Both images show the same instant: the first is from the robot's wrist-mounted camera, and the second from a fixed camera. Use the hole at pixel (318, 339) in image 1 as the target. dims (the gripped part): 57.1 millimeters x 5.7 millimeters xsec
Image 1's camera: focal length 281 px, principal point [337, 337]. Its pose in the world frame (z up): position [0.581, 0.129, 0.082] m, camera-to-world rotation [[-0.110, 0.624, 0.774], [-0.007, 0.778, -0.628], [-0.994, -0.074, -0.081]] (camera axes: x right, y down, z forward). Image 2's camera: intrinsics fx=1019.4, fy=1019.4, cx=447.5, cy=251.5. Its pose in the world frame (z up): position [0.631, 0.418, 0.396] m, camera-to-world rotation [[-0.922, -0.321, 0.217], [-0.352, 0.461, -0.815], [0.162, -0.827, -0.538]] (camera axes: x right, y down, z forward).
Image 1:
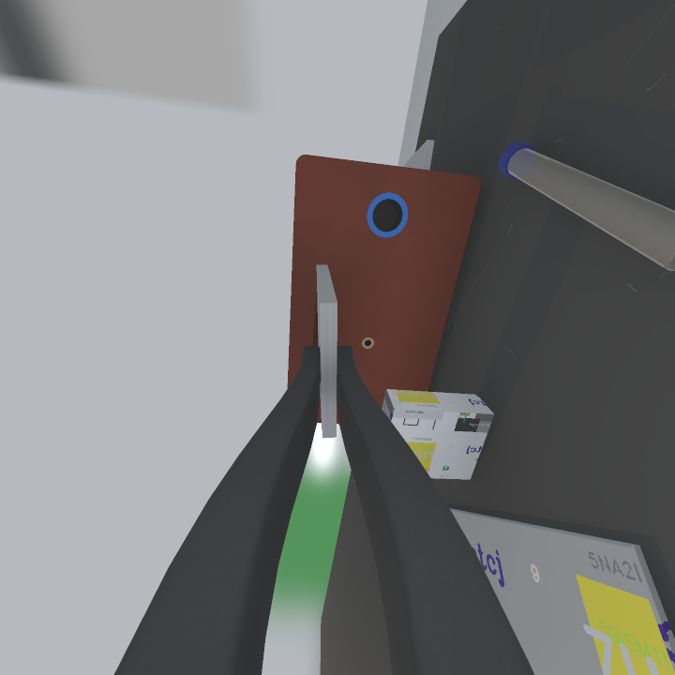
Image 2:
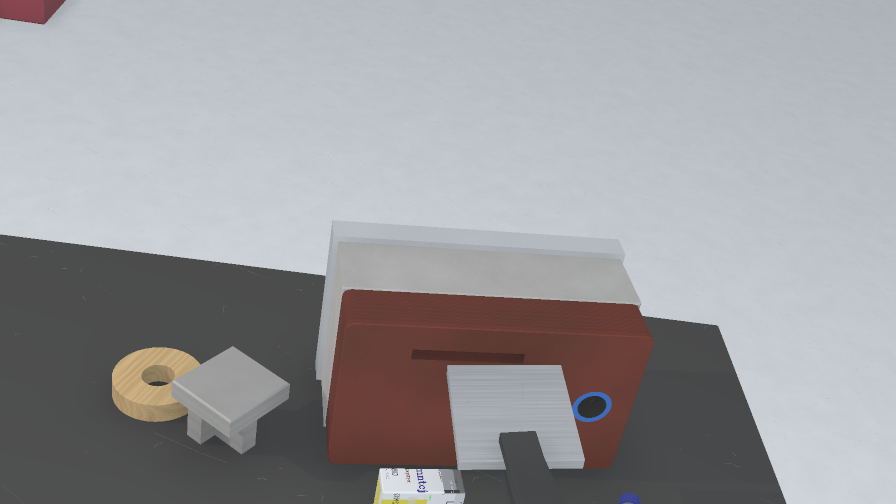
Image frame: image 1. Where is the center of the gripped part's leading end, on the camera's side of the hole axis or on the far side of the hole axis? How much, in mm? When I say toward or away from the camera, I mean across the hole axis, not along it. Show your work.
Image 1: leading end at [322, 316], hole at [318, 339]
Image 2: leading end at [503, 369], hole at [468, 356]
Let g be the gap along the axis, d the offset away from image 1's camera, and s the offset to the right in image 1
s ≈ 2.3 mm
In image 1 it looks -13.2 mm out along the axis: 0.39 g + 0.92 d - 0.02 s = -13.2
In image 2 it looks 10.0 mm out along the axis: 0.66 g - 0.22 d + 0.72 s = 10.0
Solving: g = 6.9 mm, d = -17.2 mm
So: 17.2 mm to the camera's side

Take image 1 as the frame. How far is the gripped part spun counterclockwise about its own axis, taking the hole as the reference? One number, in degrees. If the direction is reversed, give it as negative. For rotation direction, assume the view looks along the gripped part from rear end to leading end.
+5

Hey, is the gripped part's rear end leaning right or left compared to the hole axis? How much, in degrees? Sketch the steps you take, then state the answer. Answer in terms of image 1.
Leading end at [322, 316]
50 mm back along its center line: [327, 360]
If it were straight, that would be at [322, 355]
The difference has a component of 4.8 px right
At about 2.49 px/mm, that's 4.8 / 2.49 = 1.9 mm
Its rear end leans asin(1.9 / 50) = 2° that way, so its leading end points left
So: 2° right

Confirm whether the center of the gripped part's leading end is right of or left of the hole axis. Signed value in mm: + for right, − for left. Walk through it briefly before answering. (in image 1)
Leading end at [322, 316], hole at [318, 339]
Gap along the axis ≈ 6.8 mm
Pushed straight in, it lands at [322, 312]
Its miss has a component of 3.8 px right
Scale that way ≈ 1.67 px/mm
Offset = 3.8 / 1.67 = 2.3 mm
So: +2.3

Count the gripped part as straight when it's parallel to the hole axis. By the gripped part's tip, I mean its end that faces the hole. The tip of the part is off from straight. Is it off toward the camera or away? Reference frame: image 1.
toward

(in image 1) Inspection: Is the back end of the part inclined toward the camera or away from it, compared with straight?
The back end is inclined 3° away from the camera.
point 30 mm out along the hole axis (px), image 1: [317, 362]
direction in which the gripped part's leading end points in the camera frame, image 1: [-0.08, -0.43, 0.90]
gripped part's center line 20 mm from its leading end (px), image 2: [509, 397]
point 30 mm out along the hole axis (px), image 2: [478, 397]
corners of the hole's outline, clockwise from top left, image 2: [412, 349], [525, 354], [522, 363], [410, 359]
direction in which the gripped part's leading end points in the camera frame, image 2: [-0.08, -0.59, 0.80]
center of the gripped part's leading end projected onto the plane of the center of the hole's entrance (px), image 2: [501, 360]
